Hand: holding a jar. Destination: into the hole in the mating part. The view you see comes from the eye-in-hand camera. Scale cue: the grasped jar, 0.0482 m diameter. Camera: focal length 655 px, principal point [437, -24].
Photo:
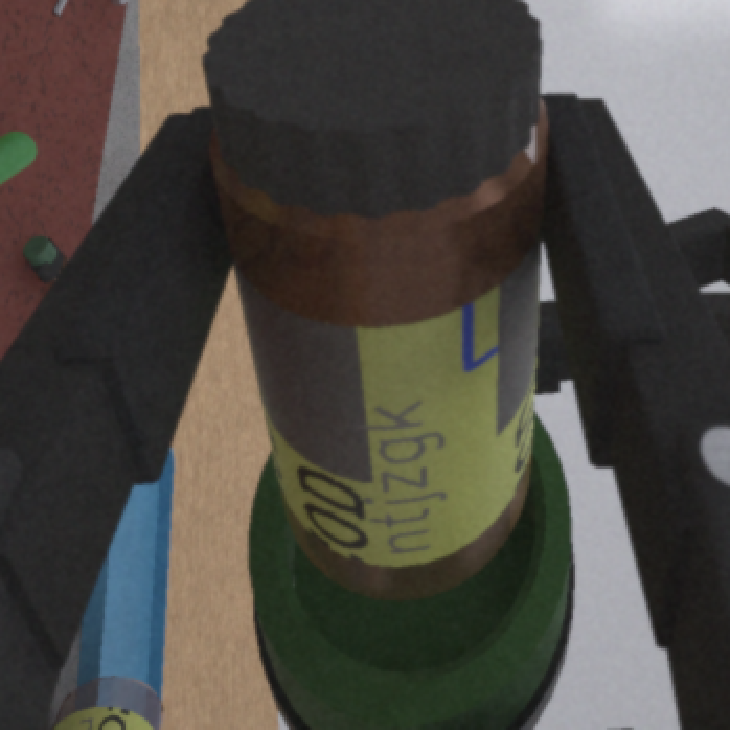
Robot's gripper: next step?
It's lined up and straight, so push it straight in.
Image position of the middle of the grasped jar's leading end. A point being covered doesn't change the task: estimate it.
[406, 449]
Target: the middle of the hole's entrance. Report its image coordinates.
[410, 497]
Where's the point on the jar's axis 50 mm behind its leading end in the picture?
[392, 261]
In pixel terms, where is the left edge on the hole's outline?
[284, 517]
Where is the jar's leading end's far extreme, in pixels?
[398, 347]
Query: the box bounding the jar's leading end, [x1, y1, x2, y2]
[292, 346, 519, 590]
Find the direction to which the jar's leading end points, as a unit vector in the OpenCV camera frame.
[0.03, 0.91, 0.41]
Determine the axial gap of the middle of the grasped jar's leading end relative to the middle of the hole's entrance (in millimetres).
15.5 mm
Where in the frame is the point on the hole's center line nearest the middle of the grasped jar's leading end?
[406, 449]
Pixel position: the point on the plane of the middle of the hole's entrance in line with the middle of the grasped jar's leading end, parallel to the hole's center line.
[410, 496]
